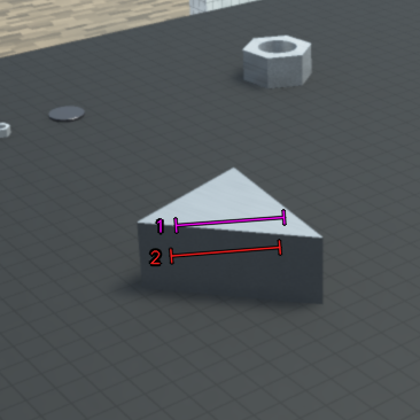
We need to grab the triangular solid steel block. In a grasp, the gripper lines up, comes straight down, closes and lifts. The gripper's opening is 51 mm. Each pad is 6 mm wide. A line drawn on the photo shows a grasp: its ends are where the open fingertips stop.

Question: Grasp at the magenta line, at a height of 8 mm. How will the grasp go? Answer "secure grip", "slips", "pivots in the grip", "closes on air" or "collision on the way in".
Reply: slips
